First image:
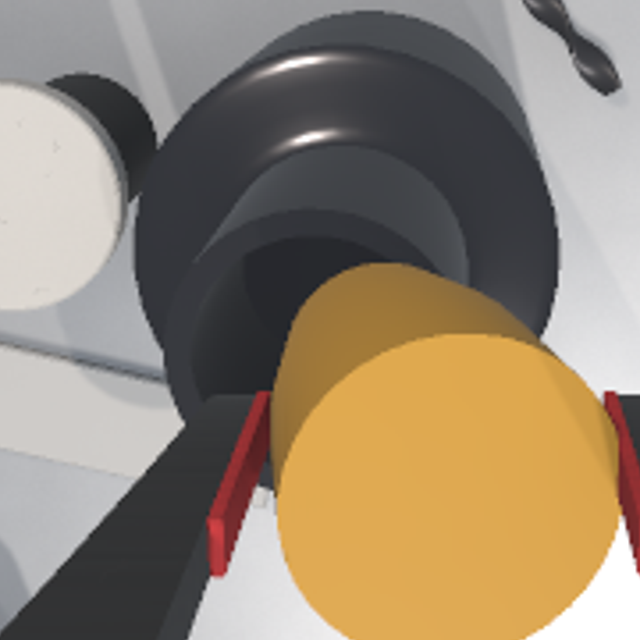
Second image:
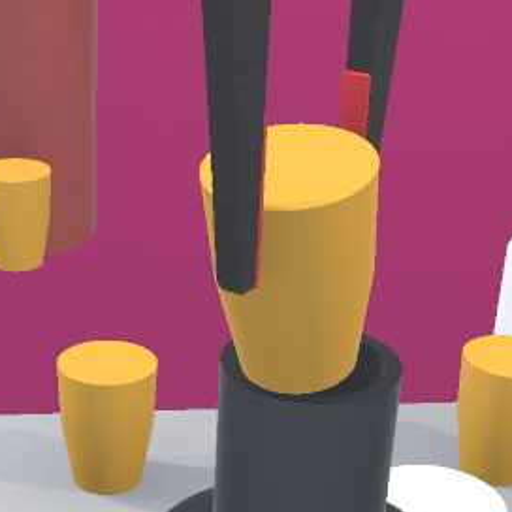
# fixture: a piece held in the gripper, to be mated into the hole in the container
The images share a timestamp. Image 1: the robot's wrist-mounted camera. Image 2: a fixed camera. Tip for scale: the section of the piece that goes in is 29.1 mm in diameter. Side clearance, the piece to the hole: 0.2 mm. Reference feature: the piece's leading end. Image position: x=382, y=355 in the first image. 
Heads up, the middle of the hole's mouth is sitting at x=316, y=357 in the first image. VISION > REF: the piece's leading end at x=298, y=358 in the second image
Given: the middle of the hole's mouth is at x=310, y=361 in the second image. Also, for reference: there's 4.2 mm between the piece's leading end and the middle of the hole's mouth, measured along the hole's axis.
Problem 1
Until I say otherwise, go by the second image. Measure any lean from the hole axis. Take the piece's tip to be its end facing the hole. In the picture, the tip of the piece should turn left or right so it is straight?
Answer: left
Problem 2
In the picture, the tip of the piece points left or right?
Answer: right
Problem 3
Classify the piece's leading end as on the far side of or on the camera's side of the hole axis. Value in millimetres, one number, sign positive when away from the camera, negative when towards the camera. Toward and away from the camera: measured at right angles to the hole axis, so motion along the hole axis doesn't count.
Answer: -7.8
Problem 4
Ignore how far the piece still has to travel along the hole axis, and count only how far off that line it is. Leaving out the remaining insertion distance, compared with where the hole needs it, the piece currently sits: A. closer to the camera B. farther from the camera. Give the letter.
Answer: A
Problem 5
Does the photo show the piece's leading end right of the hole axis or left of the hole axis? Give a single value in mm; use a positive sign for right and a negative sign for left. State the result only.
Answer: -2.5
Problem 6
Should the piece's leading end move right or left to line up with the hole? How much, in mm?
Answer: right, 2.5 mm
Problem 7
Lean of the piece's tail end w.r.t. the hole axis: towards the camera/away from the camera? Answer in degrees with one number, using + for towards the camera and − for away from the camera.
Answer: 10
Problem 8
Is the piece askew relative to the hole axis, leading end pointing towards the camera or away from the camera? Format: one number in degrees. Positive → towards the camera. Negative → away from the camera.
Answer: -10
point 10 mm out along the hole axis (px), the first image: x=307, y=386
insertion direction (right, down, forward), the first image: [0.00, -0.27, 0.96]
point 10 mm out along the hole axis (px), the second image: x=314, y=315
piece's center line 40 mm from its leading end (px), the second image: x=288, y=171
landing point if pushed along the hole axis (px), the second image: x=296, y=378
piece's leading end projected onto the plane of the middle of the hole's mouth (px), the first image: x=384, y=344
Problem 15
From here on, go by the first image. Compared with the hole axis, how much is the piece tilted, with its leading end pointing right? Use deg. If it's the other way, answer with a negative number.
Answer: -12
